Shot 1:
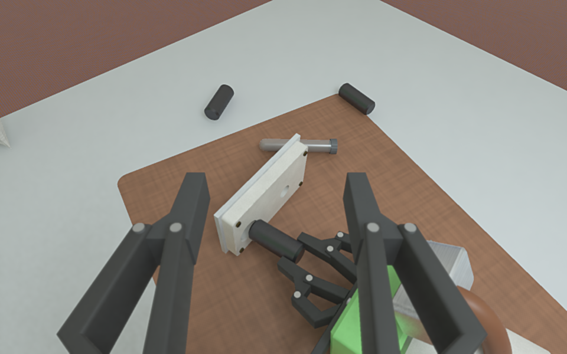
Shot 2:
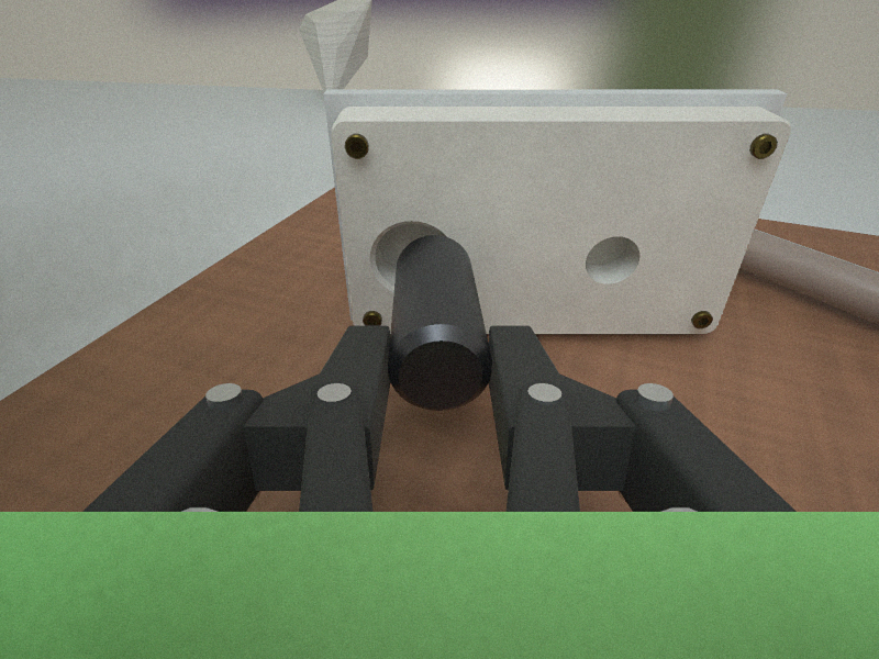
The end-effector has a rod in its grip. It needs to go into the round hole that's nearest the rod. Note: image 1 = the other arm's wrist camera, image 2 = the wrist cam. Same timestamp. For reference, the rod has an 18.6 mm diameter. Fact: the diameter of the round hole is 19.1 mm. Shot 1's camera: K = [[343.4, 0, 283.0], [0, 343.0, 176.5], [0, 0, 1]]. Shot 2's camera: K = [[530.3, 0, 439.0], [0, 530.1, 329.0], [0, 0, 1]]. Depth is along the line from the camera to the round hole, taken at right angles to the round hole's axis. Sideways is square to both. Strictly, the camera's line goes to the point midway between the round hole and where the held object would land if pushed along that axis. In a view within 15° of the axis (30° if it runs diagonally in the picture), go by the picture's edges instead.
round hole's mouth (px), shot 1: (248, 230)
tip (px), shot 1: (253, 227)
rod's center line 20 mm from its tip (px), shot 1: (273, 239)
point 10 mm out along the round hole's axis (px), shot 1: (258, 237)
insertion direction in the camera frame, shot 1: [-0.80, -0.50, 0.32]
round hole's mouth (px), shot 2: (412, 260)
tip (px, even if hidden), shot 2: (433, 267)
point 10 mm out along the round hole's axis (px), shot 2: (411, 281)
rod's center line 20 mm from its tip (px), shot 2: (436, 305)
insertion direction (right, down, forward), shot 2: [0.00, -0.59, 0.81]
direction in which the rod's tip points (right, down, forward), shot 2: [-0.04, -0.51, 0.86]
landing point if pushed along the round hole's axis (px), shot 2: (433, 265)
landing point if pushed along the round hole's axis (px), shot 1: (252, 227)

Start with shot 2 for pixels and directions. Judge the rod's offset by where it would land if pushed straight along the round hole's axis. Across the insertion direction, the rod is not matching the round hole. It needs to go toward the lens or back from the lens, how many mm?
Toward the lens, 1 mm.

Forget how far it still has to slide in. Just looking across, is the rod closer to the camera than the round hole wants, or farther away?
farther away

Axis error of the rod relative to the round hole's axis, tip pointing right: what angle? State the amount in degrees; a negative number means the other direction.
-2

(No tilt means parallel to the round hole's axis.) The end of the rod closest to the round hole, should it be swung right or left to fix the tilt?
It should be swung right.

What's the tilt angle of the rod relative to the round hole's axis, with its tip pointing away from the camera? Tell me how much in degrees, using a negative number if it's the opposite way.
5
